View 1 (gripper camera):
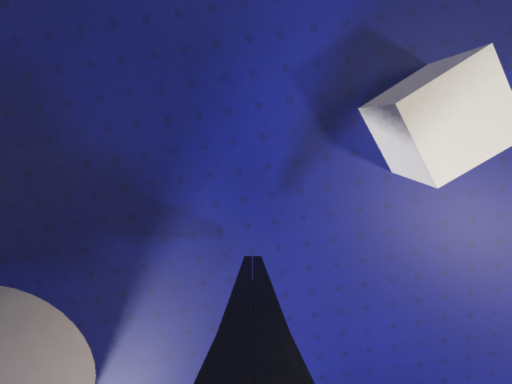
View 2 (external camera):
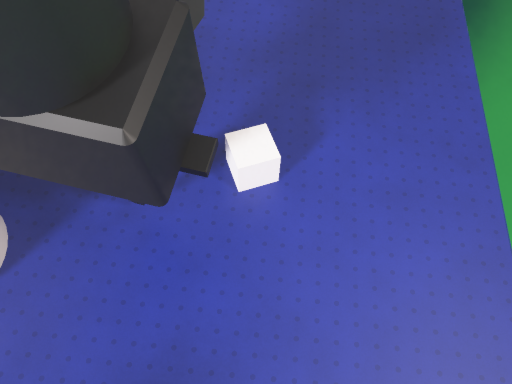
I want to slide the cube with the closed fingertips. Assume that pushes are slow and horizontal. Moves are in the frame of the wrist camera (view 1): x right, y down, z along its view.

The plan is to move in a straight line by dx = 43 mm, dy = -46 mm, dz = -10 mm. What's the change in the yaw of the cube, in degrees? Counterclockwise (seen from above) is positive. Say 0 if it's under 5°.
-19
